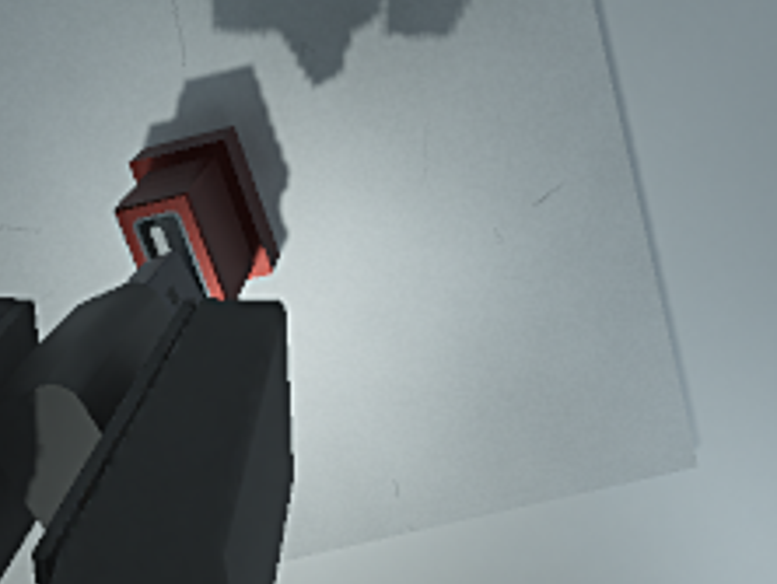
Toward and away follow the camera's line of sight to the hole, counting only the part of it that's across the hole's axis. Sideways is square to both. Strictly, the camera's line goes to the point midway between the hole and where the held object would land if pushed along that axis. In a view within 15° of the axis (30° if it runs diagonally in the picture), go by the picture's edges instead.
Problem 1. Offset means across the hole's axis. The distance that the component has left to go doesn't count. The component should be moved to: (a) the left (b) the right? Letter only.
a

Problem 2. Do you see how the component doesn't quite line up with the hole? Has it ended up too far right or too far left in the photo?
It's ended up too far right.

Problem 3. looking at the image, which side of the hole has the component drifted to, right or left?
right

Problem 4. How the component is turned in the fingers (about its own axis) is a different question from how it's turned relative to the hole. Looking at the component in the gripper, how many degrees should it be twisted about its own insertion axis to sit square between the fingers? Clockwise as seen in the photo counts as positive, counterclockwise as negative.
26°

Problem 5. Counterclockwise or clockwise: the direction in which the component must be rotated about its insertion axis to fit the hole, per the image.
clockwise

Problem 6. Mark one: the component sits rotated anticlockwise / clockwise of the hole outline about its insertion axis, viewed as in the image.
anticlockwise

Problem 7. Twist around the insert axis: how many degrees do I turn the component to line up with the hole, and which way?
11°, clockwise

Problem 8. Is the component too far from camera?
No

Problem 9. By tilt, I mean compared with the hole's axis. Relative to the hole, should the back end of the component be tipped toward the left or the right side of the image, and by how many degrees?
Toward the right side, 3 degrees

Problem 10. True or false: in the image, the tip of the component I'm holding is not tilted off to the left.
True
